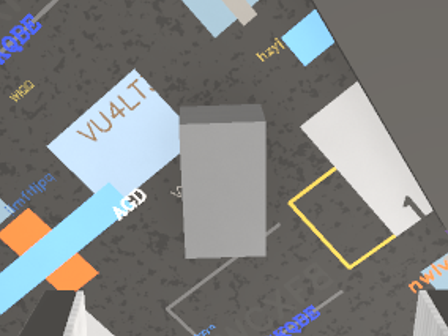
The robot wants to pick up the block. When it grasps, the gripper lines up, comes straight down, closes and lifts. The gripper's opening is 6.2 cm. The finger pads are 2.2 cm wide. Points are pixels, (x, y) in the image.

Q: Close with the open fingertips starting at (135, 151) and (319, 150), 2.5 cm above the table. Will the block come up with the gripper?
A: No
